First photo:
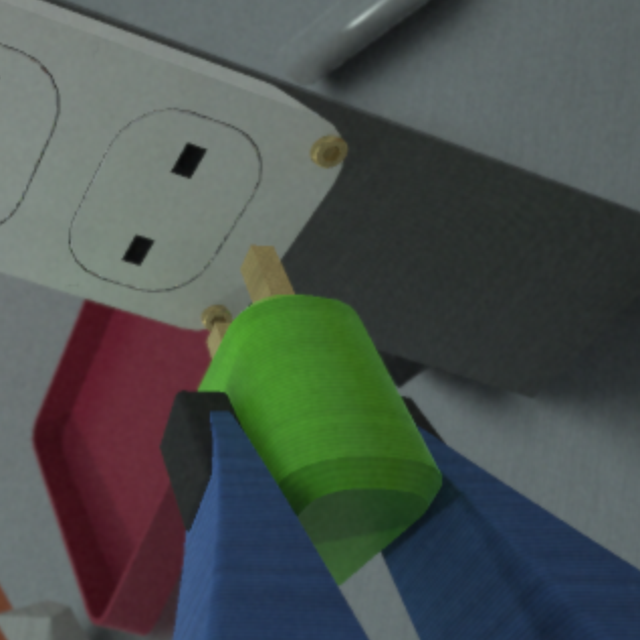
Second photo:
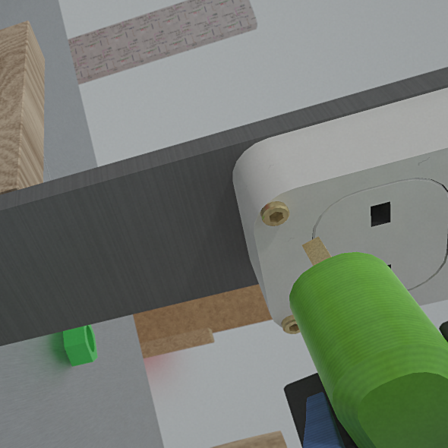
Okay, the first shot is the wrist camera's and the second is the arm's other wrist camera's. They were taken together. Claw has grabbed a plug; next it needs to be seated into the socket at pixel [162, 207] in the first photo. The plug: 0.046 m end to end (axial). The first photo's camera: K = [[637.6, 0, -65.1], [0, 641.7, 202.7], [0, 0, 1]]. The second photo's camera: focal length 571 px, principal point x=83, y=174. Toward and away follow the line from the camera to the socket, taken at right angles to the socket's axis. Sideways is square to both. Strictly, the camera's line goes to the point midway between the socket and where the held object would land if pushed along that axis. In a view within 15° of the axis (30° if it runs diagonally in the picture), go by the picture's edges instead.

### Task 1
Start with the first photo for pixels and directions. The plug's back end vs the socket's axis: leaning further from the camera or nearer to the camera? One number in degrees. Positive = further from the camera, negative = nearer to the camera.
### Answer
+10

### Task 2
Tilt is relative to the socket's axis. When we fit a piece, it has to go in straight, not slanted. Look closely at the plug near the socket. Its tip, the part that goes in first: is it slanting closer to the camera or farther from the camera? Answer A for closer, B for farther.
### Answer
A

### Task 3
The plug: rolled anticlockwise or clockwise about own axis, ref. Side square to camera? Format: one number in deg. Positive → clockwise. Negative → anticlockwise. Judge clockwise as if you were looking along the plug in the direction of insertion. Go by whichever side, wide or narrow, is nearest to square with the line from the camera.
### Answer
+29

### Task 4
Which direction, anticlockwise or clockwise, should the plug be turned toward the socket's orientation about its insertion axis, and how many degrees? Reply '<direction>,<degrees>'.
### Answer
clockwise,18

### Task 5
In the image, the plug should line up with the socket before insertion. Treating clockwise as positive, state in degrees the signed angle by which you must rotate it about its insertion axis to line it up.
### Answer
+18°

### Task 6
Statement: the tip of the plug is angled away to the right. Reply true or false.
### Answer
true

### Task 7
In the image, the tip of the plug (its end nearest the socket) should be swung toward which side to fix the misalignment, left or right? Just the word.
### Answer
left

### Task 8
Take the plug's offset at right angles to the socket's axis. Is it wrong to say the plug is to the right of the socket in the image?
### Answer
No

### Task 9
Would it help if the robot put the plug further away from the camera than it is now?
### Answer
No

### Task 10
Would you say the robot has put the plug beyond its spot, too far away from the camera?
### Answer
Yes
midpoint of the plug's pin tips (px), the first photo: x=237, y=295
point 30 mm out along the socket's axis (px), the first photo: x=214, y=291
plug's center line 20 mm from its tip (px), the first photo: x=268, y=385
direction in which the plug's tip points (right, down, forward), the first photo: [0.08, -0.66, 0.75]
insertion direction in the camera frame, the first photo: [0.03, -0.46, 0.89]
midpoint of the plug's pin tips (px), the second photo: x=339, y=285
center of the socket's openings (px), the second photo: x=381, y=246
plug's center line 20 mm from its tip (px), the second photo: x=374, y=344
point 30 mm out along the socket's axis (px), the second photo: x=447, y=346
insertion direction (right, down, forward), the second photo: [-0.03, -0.59, 0.80]
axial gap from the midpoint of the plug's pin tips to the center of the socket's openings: 14.2 mm
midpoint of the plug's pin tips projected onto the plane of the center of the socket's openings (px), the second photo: x=316, y=241
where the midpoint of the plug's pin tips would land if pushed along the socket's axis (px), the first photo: x=211, y=256
